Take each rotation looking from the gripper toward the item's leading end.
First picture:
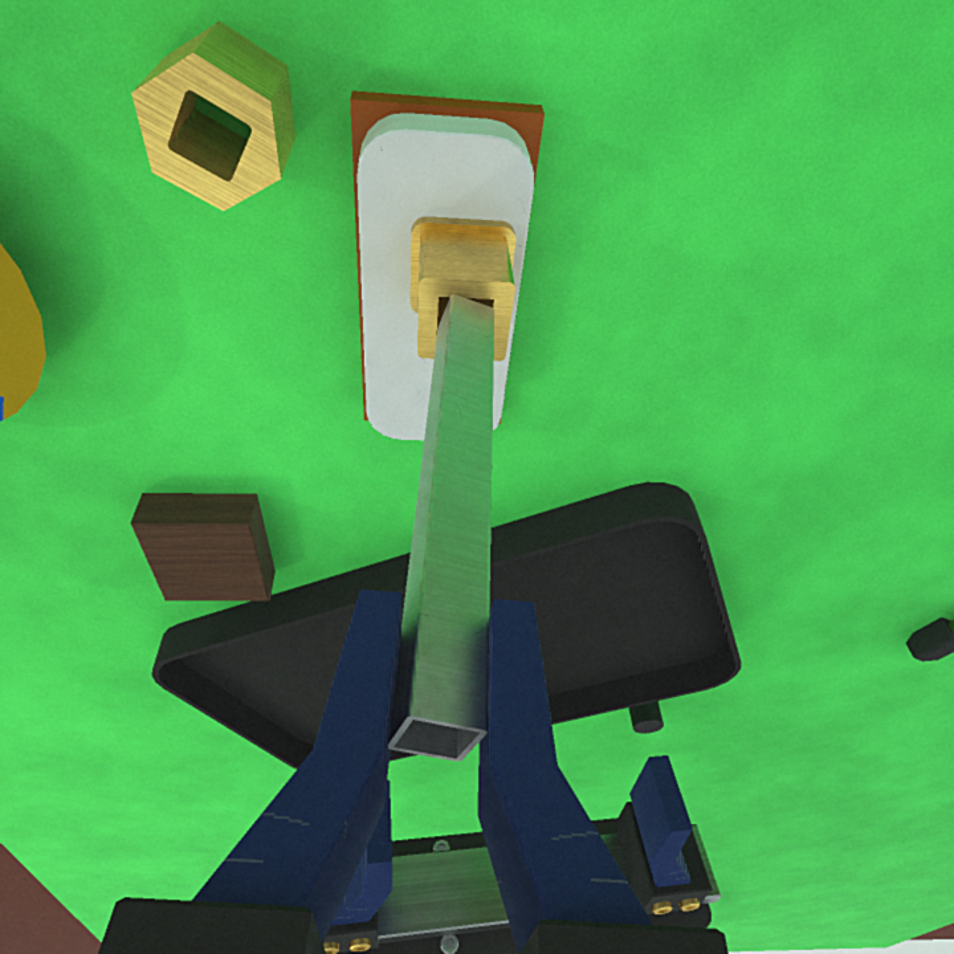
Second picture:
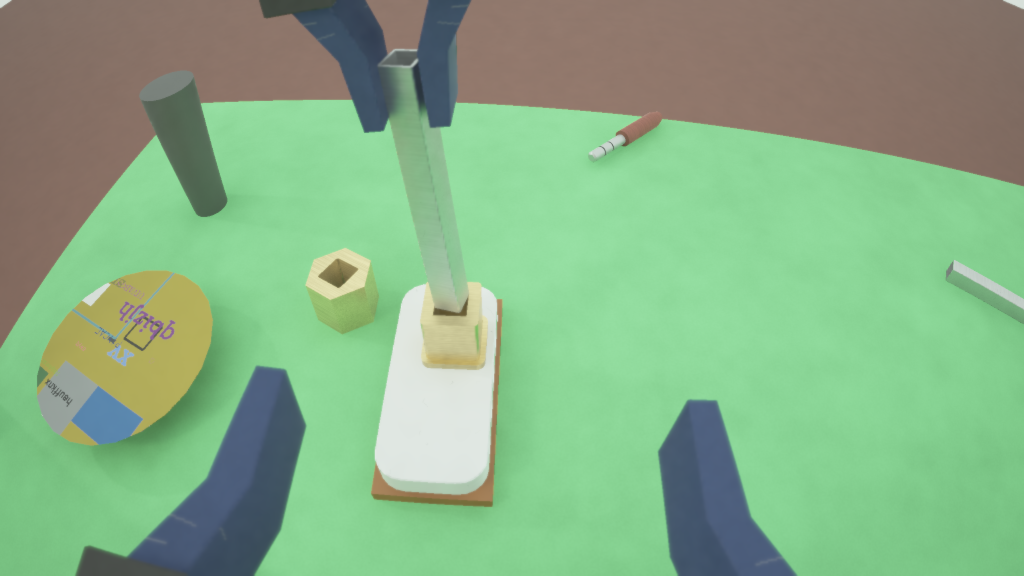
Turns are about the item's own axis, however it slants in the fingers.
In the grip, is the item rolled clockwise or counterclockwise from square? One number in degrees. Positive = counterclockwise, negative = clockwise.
-16
